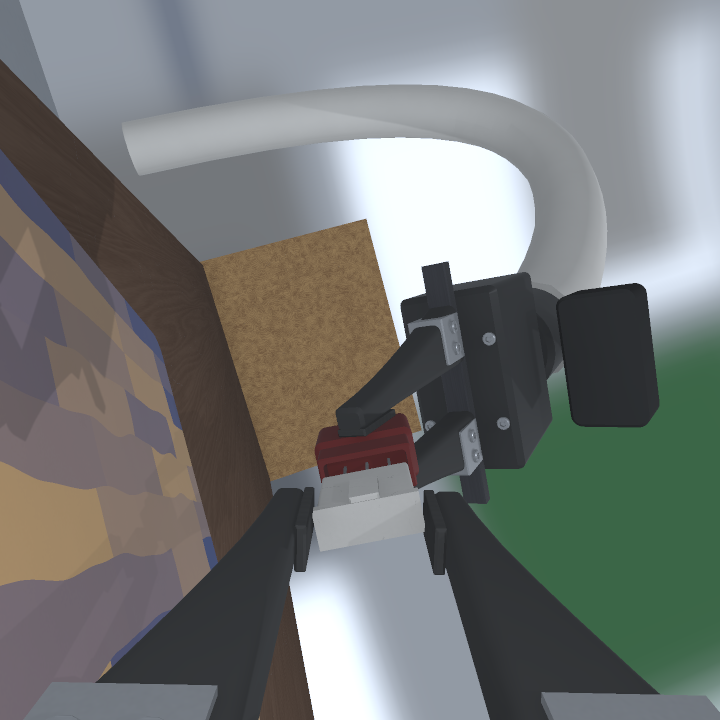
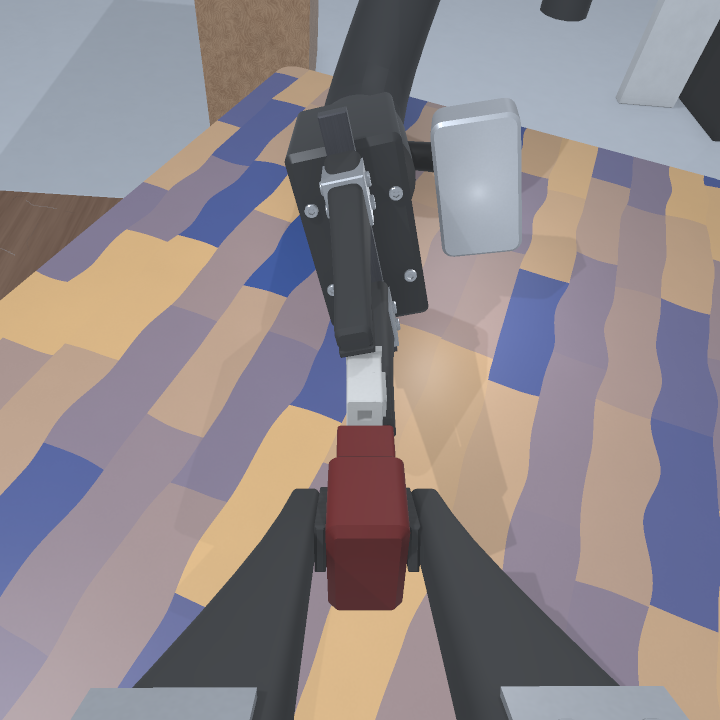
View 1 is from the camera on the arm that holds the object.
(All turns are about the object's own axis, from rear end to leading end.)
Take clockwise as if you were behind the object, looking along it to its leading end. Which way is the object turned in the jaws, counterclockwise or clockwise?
counterclockwise
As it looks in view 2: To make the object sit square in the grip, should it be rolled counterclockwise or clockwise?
counterclockwise
